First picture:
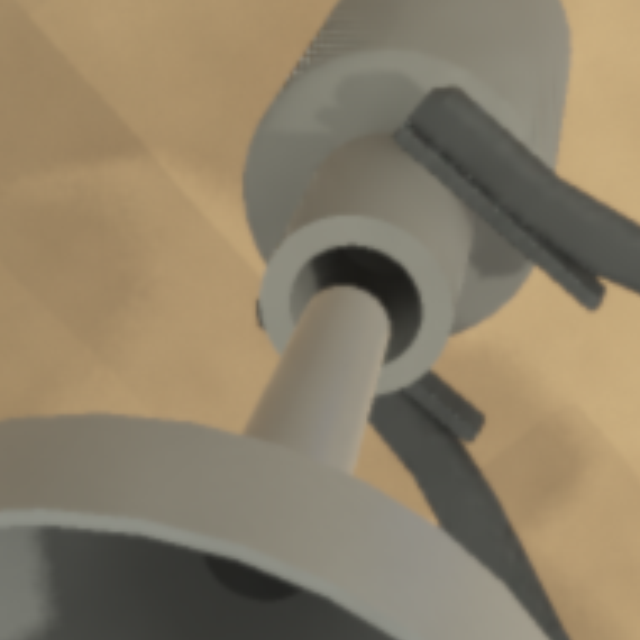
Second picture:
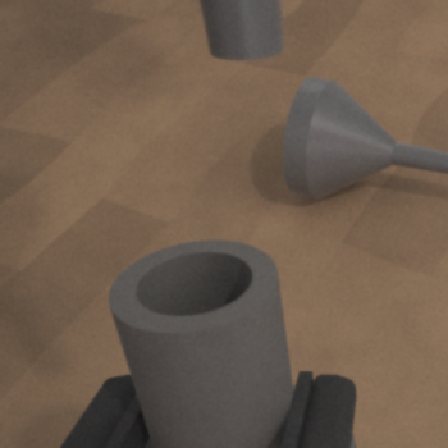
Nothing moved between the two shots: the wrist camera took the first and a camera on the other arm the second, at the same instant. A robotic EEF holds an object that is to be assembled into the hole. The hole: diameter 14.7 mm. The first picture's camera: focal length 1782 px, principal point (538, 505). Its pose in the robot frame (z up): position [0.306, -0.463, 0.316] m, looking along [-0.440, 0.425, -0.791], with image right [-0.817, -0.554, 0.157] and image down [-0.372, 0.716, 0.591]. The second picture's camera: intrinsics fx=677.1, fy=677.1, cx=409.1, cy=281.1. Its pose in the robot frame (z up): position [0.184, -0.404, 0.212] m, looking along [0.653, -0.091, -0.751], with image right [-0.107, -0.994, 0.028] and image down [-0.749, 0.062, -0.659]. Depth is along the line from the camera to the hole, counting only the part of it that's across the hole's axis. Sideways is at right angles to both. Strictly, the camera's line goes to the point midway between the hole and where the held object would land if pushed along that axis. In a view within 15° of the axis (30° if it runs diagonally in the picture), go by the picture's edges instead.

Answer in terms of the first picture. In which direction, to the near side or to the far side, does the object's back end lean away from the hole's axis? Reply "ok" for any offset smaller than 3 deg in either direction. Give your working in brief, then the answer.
Leading end at (345, 327)
50 mm back along its center line: (236, 615)
If it were straight, that would be at (236, 615)
The difference has a component of 0.5 px to the far side
At about 12.21 px/mm, that's 0.5 / 12.21 = 0.0 mm
Its back end leans asin(0.0 / 50) = 0° that way
Answer: ok
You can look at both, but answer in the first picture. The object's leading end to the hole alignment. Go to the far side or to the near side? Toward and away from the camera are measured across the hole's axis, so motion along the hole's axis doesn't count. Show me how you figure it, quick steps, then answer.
The first picture: leading end at (345, 327), hole at (356, 308)
The second picture: leading end at (247, 49), hole at (195, 281)
Let g be the gap along the axis, d the offset away from the first picture's camera, and s the offset to the right in the first picture
s ≈ -0.3 mm
In the first picture it looks 2.0 mm out along the axis: 0.41 g + 0.91 d = 2.0
In the second picture it looks 24.0 mm out along the axis: 0.84 g + 0.02 d - 0.54 s = 24.0
Solving: g = 28.6 mm, d = -10.7 mm
Answer: far side
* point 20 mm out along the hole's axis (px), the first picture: (327, 384)
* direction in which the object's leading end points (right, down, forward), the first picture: [0.05, -0.48, 0.88]
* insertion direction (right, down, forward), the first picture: [0.05, -0.48, 0.88]
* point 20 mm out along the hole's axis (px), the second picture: (163, 136)
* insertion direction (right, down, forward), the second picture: [0.00, 0.83, 0.56]
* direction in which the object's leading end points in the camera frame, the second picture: [0.00, 0.83, 0.56]
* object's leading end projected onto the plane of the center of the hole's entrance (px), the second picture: (276, 266)
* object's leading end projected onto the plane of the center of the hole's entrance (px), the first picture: (385, 222)
